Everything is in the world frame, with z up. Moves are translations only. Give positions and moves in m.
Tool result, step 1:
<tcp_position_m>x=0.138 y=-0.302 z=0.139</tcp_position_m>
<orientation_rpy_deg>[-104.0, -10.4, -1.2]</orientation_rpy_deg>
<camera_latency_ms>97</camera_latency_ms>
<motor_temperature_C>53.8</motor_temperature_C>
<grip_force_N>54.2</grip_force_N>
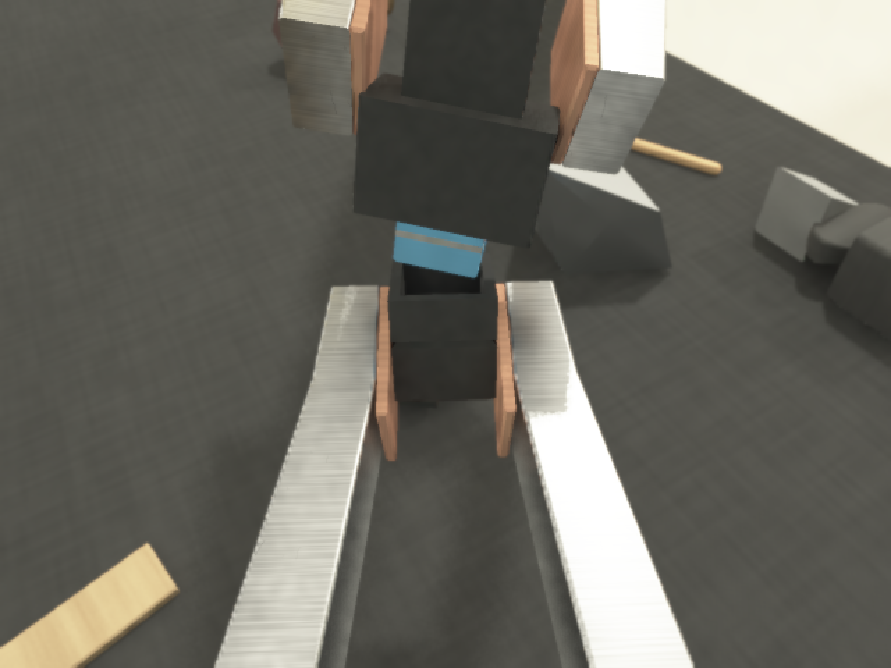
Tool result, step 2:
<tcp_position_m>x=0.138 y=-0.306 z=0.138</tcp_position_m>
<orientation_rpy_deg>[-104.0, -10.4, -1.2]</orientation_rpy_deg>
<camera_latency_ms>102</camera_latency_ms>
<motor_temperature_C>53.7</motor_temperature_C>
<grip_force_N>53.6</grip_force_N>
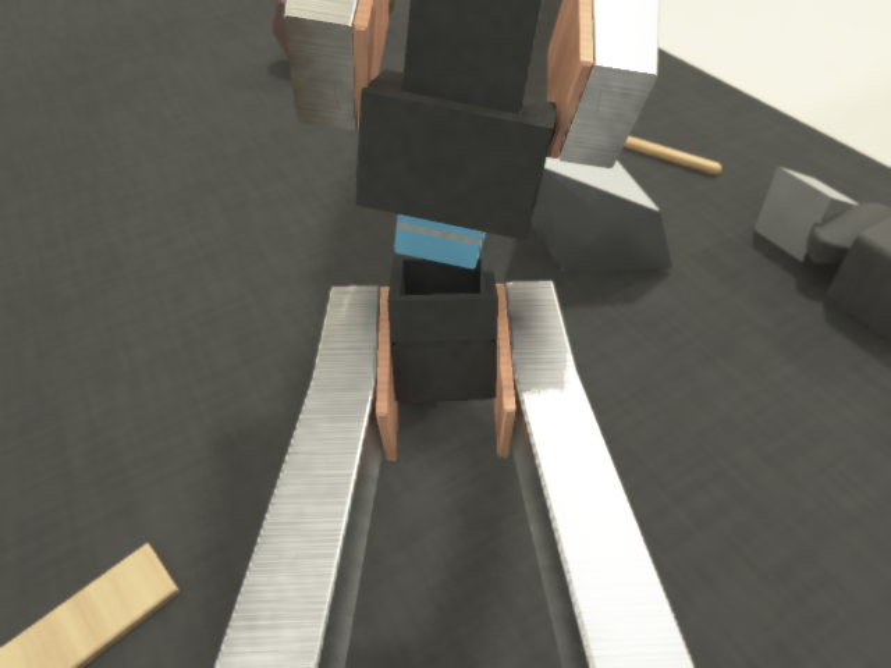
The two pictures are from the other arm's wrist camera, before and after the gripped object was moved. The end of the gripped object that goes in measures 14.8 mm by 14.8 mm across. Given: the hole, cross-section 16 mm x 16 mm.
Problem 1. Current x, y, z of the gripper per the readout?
x=0.138 y=-0.306 z=0.138
